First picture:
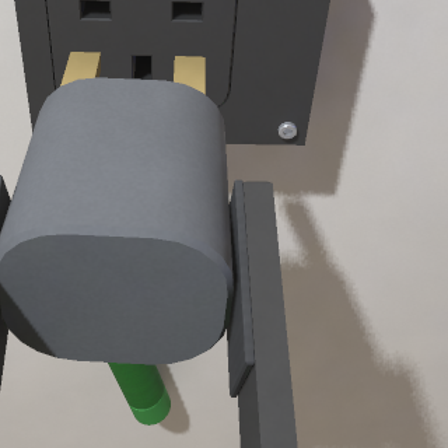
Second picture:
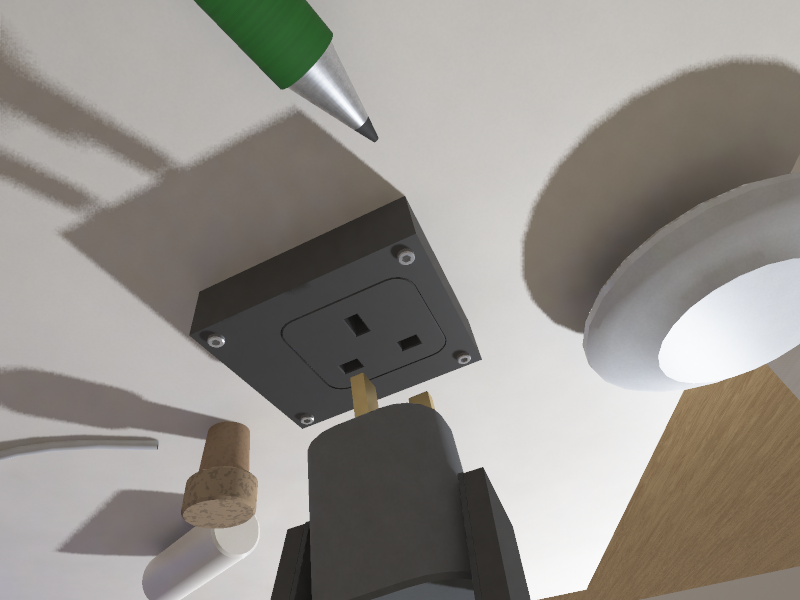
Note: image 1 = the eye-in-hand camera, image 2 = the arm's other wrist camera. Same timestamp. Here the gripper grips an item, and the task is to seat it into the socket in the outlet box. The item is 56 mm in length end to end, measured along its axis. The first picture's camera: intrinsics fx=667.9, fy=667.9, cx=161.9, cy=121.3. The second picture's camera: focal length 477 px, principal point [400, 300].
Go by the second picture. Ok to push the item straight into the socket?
Yes. It's lined up and straight, so slide it straight in.
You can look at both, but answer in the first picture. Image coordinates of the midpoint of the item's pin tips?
[137, 97]
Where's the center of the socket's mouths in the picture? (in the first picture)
[141, 45]
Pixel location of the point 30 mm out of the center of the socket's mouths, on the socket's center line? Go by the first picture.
[136, 118]
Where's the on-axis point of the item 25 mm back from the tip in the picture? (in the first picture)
[128, 172]
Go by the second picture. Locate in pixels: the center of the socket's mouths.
[367, 339]
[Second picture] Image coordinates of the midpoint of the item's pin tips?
[374, 394]
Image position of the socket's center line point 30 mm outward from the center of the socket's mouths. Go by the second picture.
[377, 417]
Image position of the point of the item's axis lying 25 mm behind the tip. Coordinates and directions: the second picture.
[386, 474]
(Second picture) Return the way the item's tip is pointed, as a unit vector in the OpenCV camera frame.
[-0.17, -0.67, 0.72]
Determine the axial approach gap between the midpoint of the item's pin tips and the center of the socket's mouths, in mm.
22
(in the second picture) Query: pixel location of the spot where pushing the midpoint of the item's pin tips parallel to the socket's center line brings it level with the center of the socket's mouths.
[366, 338]
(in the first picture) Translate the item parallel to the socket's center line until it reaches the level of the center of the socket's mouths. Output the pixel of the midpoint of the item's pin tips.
[141, 46]
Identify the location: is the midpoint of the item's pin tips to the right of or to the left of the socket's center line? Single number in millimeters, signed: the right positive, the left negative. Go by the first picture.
0
